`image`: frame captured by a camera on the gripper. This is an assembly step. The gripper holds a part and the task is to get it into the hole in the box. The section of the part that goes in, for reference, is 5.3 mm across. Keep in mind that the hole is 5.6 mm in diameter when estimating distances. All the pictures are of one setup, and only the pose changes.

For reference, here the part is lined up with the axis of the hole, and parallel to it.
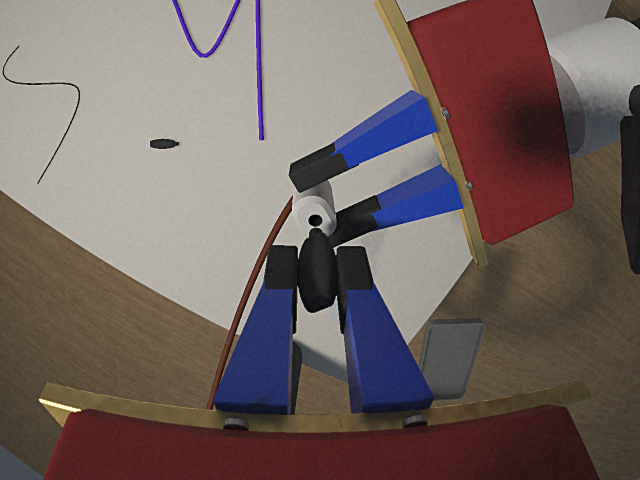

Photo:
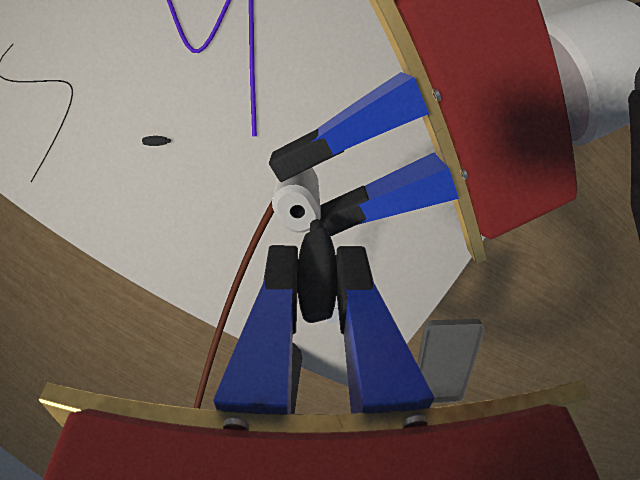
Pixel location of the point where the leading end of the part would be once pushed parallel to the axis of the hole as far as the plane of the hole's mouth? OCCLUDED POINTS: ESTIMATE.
(316, 219)

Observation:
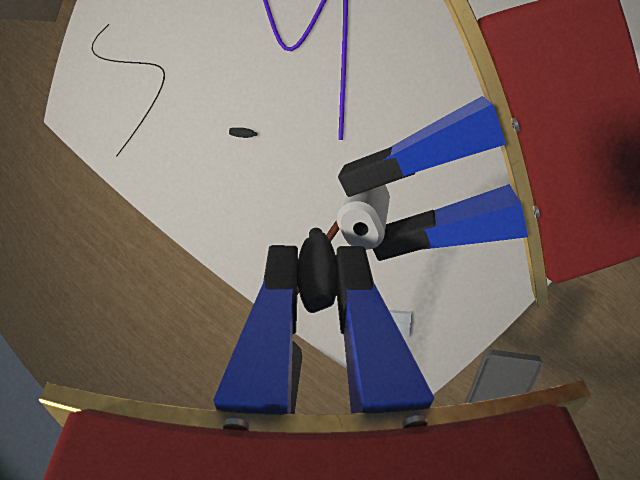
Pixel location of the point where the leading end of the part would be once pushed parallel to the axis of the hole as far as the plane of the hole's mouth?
(316, 231)
